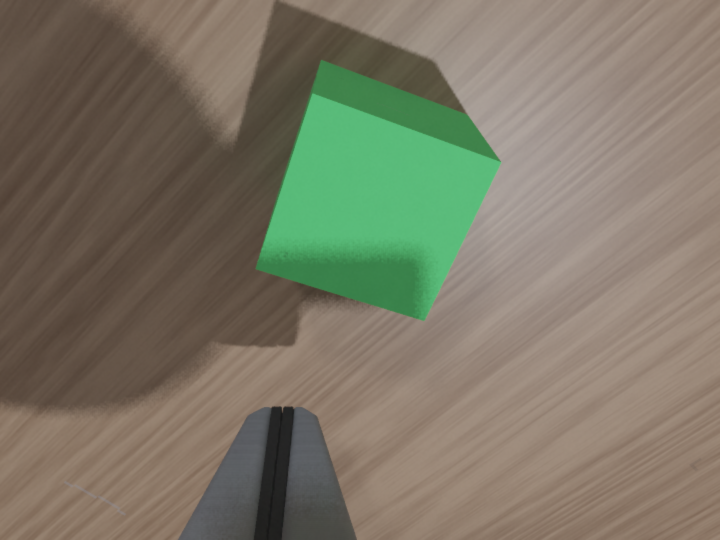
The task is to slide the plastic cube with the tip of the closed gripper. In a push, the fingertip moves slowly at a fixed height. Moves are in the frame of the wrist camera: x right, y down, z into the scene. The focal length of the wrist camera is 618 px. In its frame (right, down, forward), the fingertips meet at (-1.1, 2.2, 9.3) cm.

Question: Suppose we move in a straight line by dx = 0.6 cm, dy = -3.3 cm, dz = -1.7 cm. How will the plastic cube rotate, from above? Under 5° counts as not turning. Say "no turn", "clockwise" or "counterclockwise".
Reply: clockwise
